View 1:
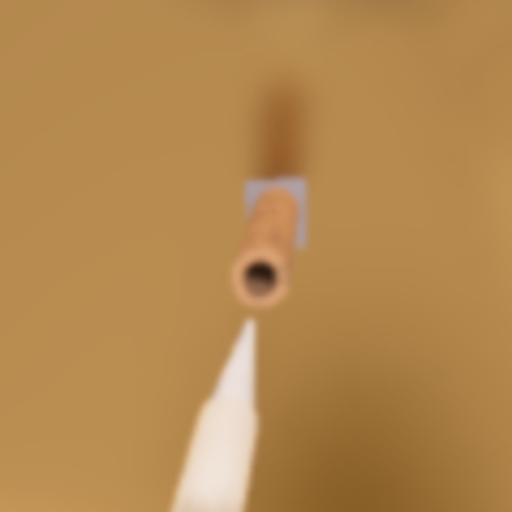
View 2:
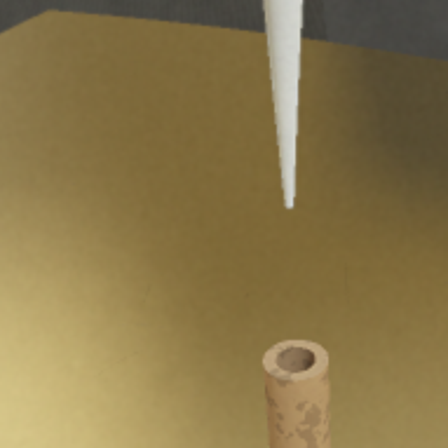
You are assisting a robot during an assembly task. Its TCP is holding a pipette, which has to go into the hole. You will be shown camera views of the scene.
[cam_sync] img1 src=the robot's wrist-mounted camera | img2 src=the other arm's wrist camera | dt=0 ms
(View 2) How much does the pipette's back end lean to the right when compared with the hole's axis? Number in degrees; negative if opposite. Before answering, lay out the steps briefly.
Leading end at (289, 205)
20 mm back along its center line: (285, 90)
If it were straight, that would be at (285, 91)
The difference has a component of 0.4 px to the left
At about 6.91 px/mm, that's 0.4 / 6.91 = 0.1 mm
Its back end leans asin(0.1 / 20) = 0° that way
Answer: 0
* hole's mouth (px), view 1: (260, 278)
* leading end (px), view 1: (250, 324)
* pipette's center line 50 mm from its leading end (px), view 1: (225, 435)
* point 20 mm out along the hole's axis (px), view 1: (253, 306)
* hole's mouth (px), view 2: (295, 359)
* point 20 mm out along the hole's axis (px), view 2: (291, 263)
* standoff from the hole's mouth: 31.2 mm
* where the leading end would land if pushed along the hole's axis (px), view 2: (295, 360)
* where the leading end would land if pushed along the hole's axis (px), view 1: (261, 277)
